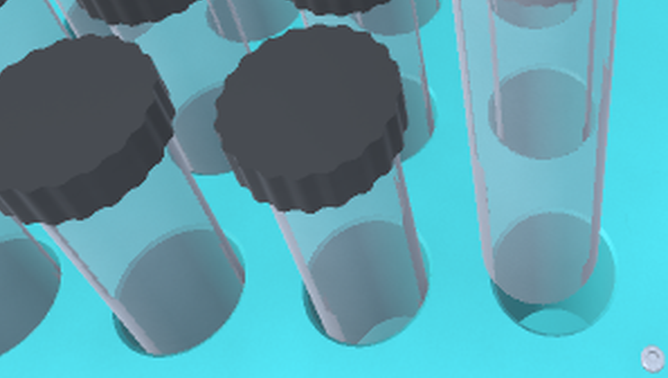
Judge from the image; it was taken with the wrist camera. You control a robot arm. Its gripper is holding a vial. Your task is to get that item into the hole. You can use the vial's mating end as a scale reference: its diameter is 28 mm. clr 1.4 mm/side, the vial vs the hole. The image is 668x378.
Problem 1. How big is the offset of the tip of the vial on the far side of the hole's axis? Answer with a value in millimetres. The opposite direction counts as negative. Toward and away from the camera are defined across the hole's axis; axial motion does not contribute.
-0.6
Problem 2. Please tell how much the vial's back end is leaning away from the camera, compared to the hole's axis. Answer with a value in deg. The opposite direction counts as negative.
0
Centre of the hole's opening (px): (554, 267)
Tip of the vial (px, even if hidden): (540, 246)
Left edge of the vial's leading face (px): (488, 246)
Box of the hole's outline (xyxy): [493, 210, 615, 332]
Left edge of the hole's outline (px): (493, 267)
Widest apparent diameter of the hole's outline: 123 px
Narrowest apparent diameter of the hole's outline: 120 px
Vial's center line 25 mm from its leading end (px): (539, 193)
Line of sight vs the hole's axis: 24°
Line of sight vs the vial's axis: 26°
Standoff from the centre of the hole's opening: 12.7 mm
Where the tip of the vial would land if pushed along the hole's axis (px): (540, 270)
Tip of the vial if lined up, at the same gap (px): (554, 244)
